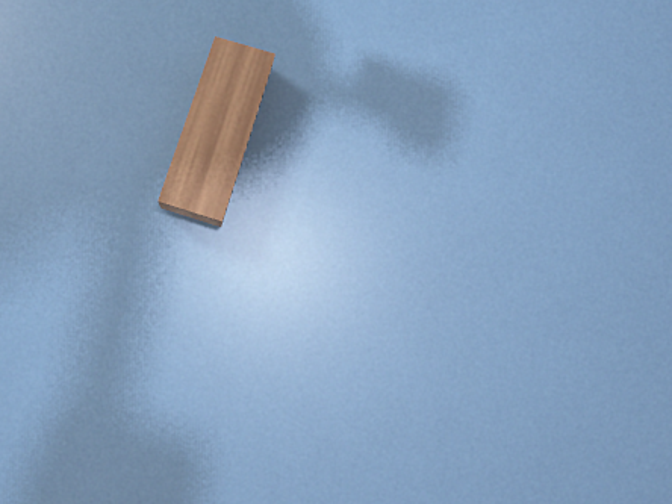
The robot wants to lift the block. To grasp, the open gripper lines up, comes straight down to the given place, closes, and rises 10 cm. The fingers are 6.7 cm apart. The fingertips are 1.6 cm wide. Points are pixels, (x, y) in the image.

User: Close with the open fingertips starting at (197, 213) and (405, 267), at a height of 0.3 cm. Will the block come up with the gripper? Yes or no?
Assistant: No
